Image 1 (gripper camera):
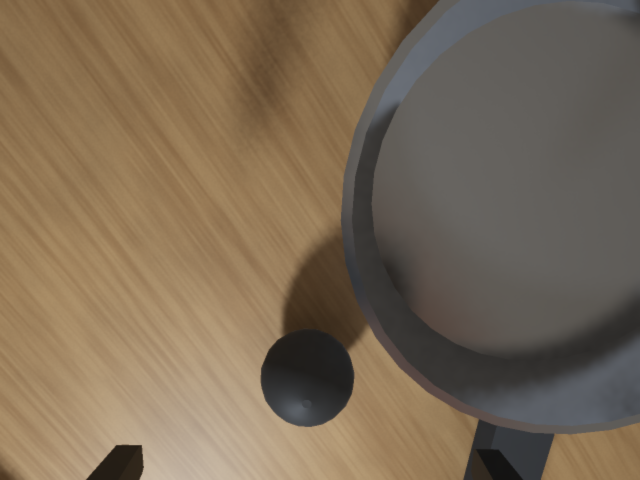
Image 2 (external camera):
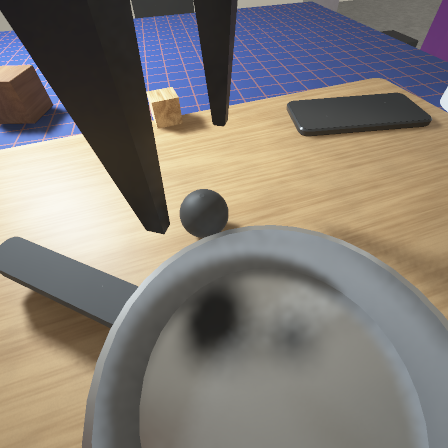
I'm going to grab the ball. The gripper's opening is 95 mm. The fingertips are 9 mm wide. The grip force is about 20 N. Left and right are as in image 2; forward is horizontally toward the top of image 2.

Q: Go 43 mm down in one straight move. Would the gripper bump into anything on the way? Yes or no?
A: Yes
